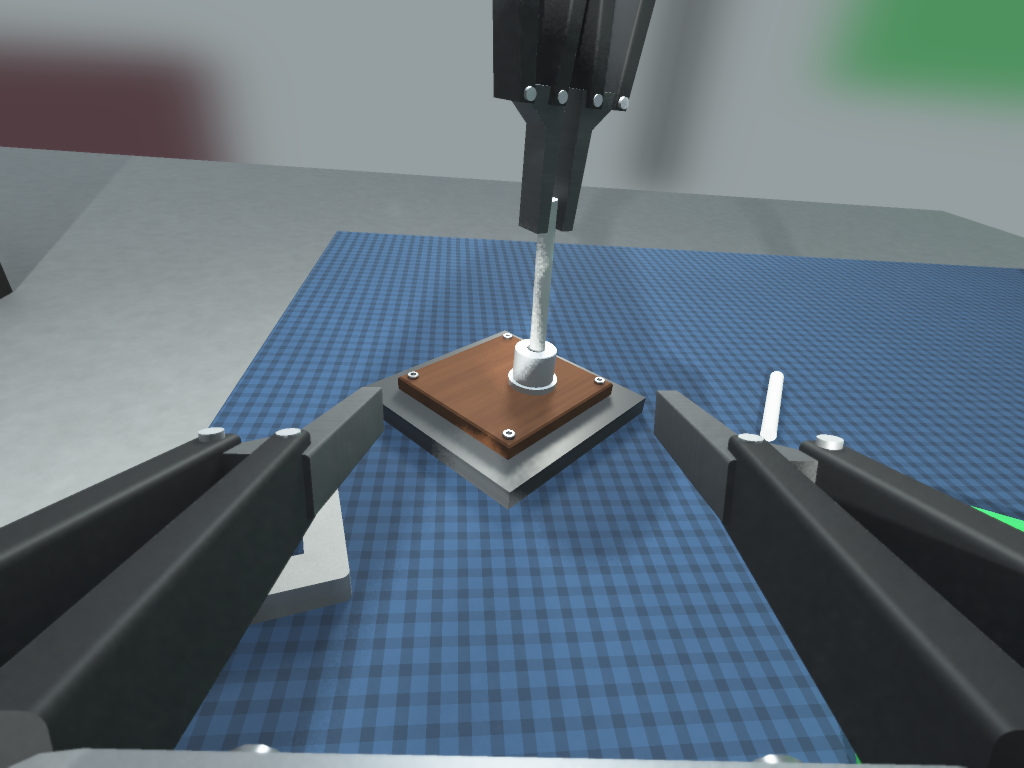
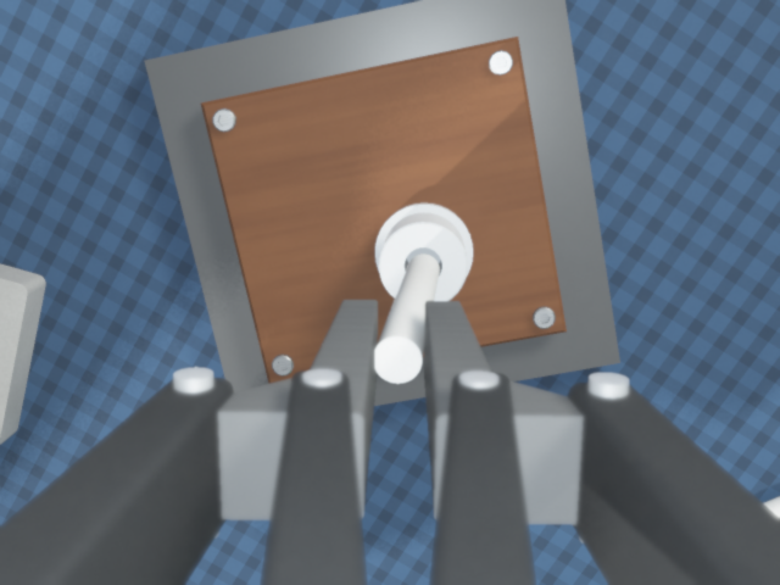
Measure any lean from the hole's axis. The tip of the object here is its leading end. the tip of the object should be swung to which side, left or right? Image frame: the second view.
left
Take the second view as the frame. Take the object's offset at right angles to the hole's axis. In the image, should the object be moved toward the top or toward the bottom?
Top
